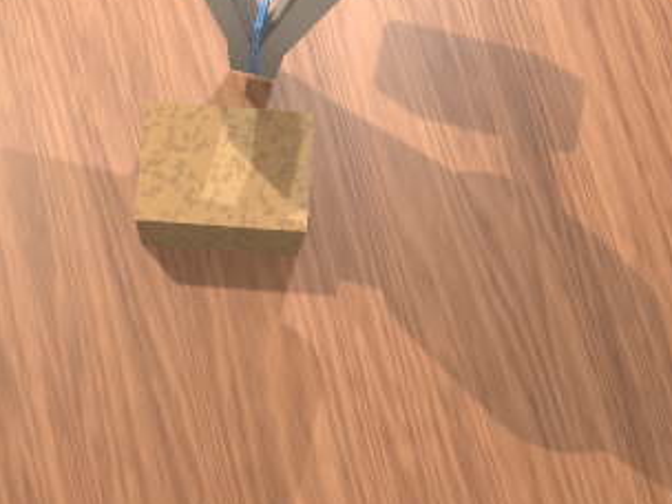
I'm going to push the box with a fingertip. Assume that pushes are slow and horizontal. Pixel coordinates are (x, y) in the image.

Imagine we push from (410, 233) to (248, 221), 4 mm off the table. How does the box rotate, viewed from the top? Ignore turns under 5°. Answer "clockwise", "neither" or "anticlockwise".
clockwise
